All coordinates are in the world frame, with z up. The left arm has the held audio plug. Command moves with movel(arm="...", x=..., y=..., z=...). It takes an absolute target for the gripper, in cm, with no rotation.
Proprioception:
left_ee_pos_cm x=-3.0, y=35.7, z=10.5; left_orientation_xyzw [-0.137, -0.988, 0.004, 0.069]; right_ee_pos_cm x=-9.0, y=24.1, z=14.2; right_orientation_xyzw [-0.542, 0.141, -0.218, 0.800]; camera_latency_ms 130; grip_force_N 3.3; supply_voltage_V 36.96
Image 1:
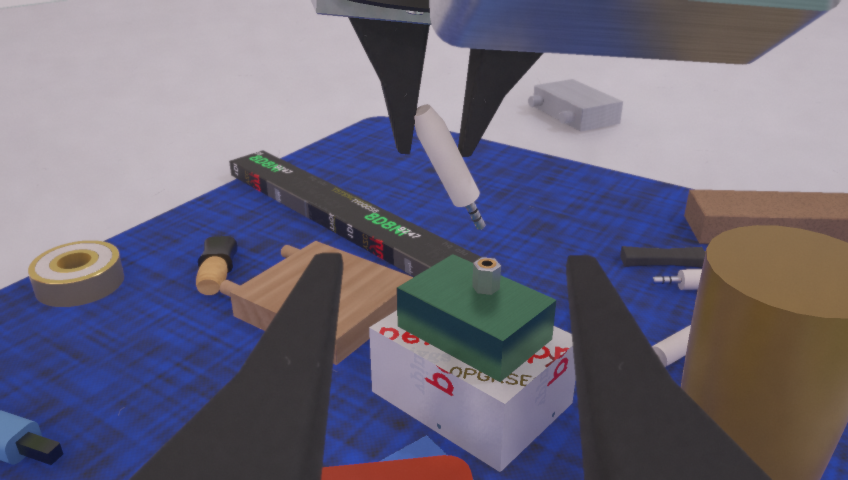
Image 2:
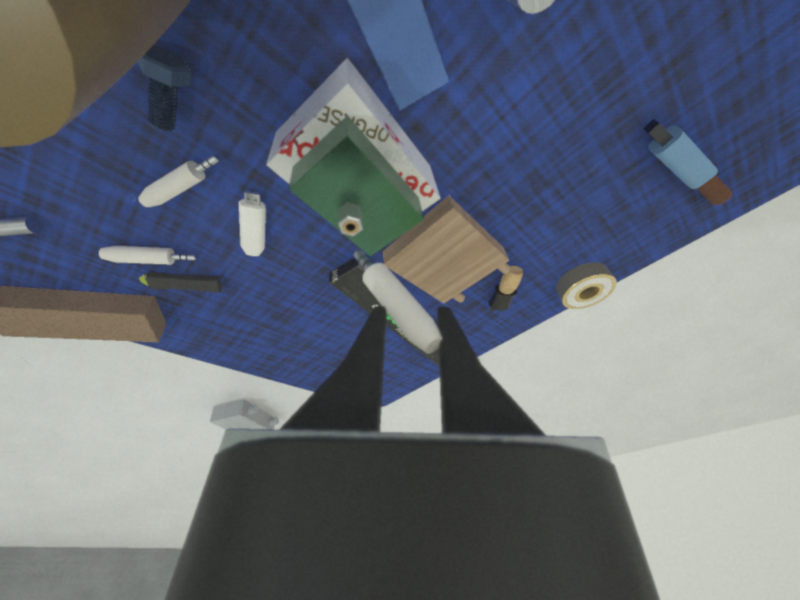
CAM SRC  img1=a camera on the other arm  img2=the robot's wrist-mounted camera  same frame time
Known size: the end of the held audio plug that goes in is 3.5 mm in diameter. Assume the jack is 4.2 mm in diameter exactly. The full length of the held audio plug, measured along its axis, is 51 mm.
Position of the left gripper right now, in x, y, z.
x=-3.0, y=35.7, z=10.5
